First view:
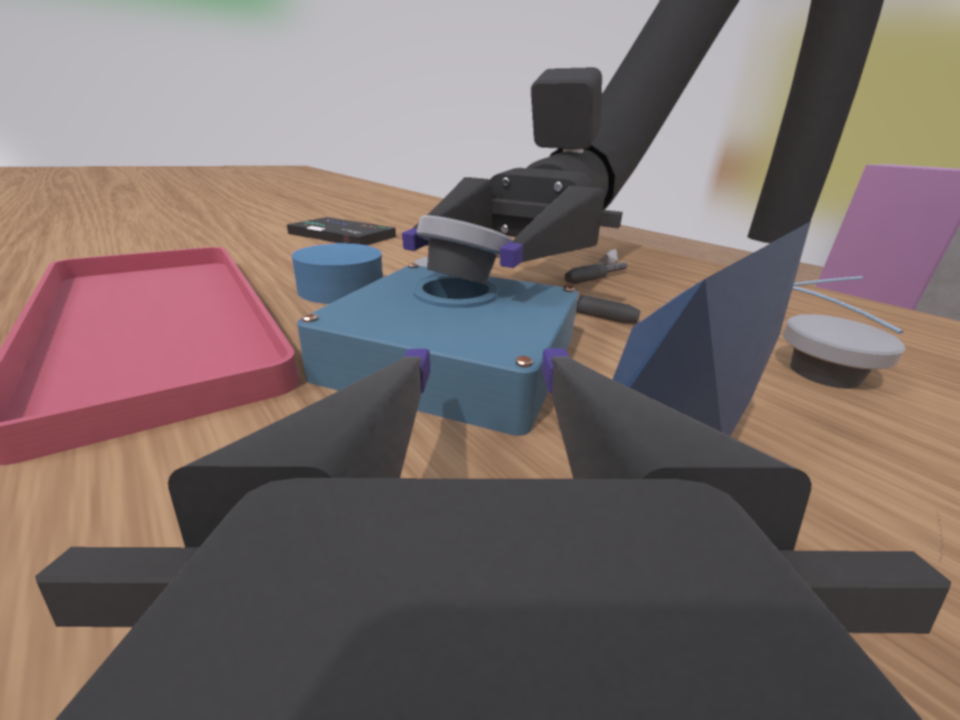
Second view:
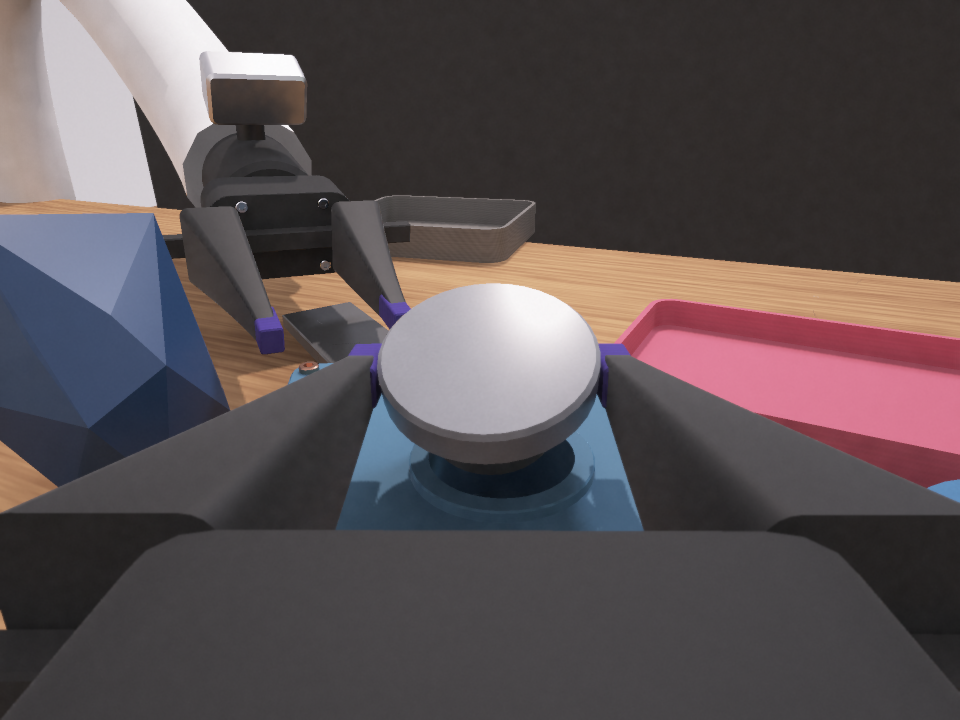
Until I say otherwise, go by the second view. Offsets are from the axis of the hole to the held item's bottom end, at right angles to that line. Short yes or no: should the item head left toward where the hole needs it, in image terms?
No
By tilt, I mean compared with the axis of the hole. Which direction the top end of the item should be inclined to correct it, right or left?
It should be inclined to the right.
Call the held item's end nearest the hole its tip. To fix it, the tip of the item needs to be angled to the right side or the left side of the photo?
It needs to be angled to the left side.
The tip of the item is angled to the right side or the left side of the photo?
It is angled to the right side.
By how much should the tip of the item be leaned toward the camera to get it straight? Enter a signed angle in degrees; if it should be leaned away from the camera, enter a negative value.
21°
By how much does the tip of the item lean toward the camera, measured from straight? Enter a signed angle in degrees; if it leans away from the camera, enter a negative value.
-21°
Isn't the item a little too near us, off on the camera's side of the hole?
No
